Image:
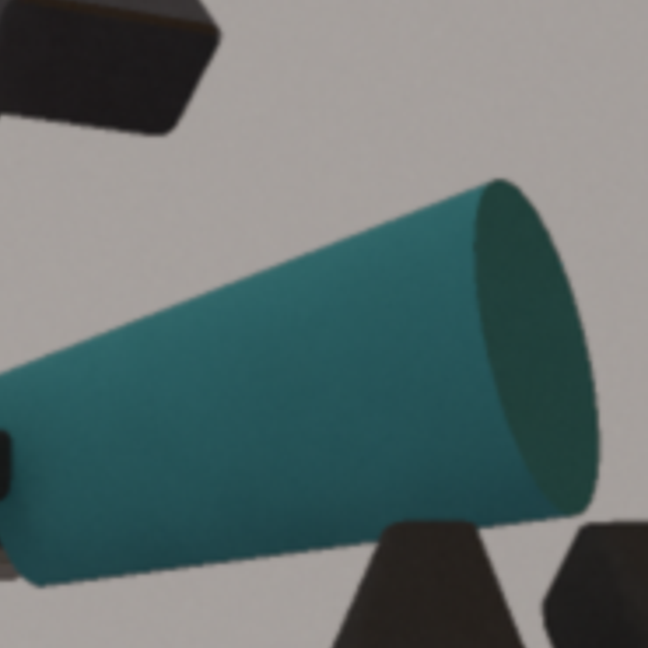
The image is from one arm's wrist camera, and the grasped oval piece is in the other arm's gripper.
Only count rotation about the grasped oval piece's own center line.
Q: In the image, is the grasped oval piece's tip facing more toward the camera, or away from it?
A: toward
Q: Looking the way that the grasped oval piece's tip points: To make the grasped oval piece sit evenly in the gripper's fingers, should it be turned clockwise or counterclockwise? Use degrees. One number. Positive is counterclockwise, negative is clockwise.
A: 15
